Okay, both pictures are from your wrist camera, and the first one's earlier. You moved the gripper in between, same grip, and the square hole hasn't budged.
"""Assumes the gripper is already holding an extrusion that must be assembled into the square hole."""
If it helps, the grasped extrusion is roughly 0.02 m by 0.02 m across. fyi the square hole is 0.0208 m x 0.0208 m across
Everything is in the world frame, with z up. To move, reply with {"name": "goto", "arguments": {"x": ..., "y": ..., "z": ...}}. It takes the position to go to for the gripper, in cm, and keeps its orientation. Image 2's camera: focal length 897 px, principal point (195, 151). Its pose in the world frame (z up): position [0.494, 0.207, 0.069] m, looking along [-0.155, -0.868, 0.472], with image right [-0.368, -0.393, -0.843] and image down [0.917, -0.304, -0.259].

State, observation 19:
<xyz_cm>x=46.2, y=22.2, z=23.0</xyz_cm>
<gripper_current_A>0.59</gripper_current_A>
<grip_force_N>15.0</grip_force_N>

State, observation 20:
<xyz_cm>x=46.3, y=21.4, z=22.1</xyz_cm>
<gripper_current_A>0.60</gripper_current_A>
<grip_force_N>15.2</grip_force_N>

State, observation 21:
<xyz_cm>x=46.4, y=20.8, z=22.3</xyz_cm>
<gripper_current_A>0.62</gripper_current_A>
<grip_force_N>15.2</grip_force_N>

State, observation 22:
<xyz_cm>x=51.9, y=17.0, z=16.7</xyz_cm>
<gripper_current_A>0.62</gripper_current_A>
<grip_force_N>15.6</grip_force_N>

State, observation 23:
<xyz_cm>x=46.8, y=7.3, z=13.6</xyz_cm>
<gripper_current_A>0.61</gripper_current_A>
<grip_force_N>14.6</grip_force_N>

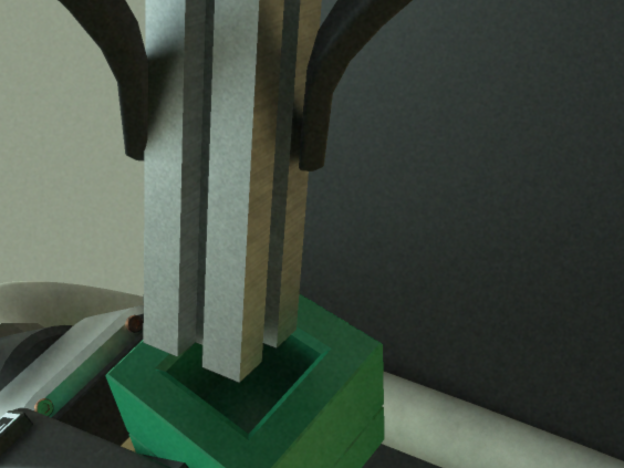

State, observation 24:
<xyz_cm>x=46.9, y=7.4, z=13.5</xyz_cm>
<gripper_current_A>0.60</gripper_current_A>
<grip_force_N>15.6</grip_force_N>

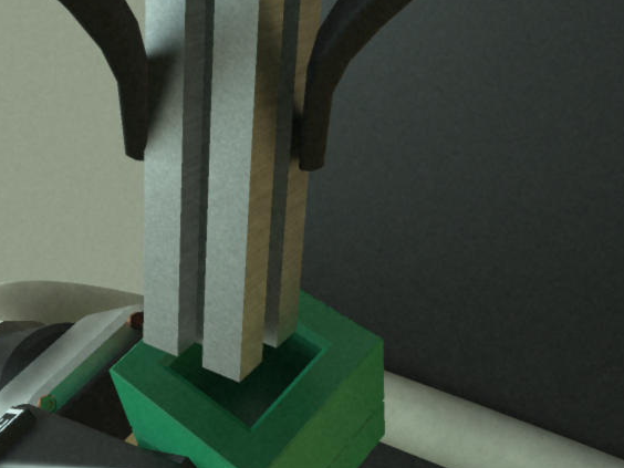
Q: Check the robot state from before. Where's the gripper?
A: x=46.9, y=7.4, z=13.5
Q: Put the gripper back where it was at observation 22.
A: {"name": "goto", "arguments": {"x": 51.9, "y": 17.0, "z": 16.7}}
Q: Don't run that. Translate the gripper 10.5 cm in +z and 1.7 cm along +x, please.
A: {"name": "goto", "arguments": {"x": 48.6, "y": 7.4, "z": 24.0}}
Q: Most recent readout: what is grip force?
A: 15.6 N
